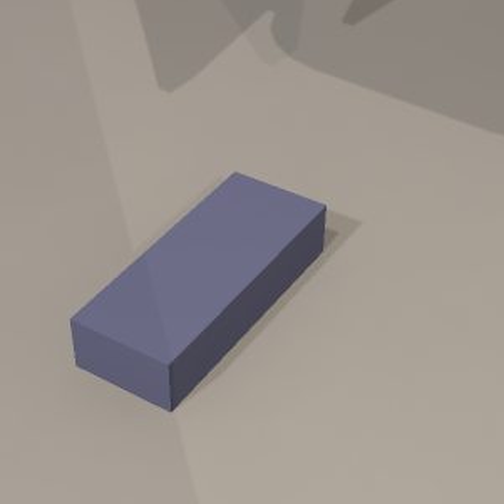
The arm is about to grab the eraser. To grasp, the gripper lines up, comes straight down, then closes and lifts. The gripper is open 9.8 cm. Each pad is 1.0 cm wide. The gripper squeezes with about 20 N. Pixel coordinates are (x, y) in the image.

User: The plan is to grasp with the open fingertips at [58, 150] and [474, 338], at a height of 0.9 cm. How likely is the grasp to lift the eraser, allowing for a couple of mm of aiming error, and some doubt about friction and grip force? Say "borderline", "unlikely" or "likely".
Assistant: borderline
